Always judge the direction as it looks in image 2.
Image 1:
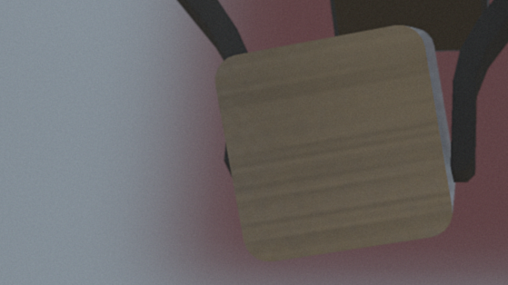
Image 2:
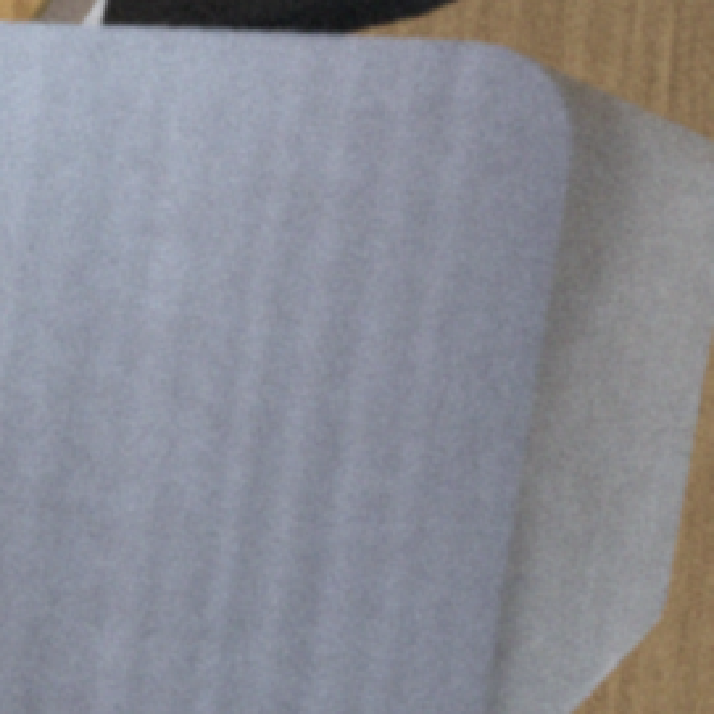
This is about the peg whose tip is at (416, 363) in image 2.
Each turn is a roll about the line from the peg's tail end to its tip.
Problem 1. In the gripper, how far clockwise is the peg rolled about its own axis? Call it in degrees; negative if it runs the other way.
9
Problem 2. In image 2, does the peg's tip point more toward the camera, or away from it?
Away
